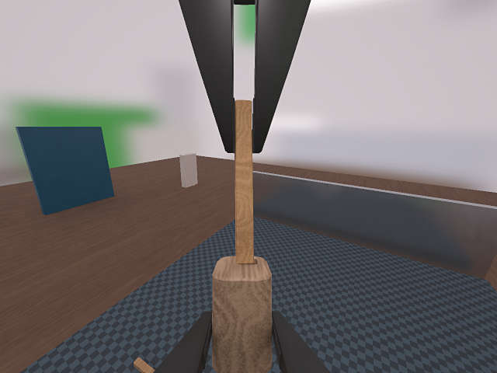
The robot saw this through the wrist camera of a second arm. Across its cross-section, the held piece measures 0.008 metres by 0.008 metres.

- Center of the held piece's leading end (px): [244, 261]
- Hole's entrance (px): [247, 261]
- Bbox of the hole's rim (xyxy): [238, 258, 257, 264]
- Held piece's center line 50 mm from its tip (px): [243, 155]
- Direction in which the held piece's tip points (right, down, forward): [0.01, 1.00, -0.05]
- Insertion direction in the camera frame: [0.00, 1.00, -0.06]
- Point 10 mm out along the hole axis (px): [247, 240]
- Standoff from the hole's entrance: 1 mm
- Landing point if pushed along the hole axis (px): [244, 264]
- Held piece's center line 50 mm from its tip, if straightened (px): [244, 156]
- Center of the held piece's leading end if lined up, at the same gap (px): [247, 259]

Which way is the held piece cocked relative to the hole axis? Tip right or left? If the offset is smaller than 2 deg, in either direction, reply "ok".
ok

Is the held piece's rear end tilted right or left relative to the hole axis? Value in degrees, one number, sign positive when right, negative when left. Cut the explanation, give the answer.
-1

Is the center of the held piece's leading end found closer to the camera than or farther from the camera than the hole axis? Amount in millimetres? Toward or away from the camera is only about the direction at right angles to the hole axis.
Closer, 4 mm

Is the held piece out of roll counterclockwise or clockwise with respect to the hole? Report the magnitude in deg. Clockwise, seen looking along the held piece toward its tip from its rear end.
Unclear from this view: probably between 10 deg clockwise and 18 deg counterclockwise. A closer look or another angle would help.

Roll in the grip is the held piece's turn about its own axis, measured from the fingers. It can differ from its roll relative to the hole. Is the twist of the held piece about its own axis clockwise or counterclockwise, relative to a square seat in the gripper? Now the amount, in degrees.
Can't tell exactly from this view: probably between 5 deg clockwise and 23 deg counterclockwise. I'd look again from closer, or from another side.

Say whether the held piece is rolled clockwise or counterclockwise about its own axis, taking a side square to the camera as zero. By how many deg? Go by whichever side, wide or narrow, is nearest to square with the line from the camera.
Can't tell exactly from this view: somewhere between 2 deg counterclockwise and 30 deg counterclockwise. A closer look or another angle would help.
